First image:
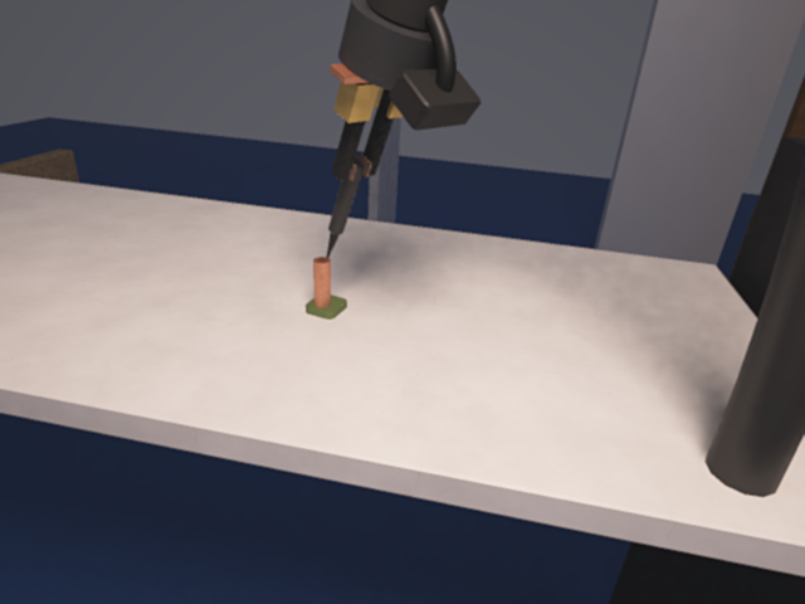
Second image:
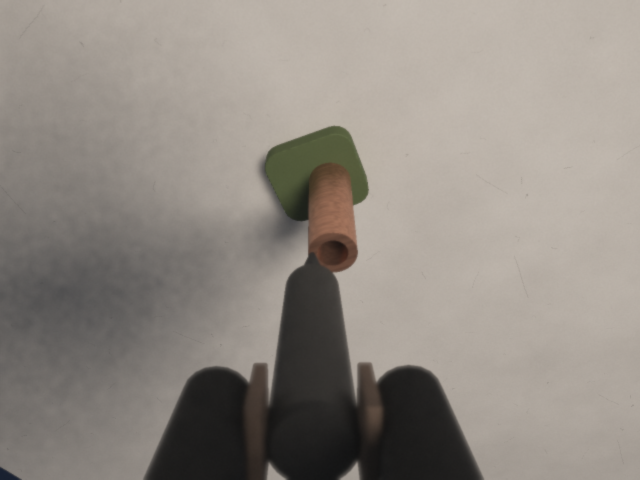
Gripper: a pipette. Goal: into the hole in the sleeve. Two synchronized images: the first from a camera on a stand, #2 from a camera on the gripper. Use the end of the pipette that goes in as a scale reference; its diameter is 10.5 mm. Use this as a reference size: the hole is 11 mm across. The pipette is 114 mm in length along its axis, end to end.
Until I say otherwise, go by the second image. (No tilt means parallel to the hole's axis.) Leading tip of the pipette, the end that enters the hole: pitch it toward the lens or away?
Toward the lens
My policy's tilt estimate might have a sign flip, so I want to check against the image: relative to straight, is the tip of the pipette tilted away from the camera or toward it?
The tip is tilted away from the camera.
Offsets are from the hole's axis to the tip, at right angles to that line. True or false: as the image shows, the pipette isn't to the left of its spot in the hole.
False
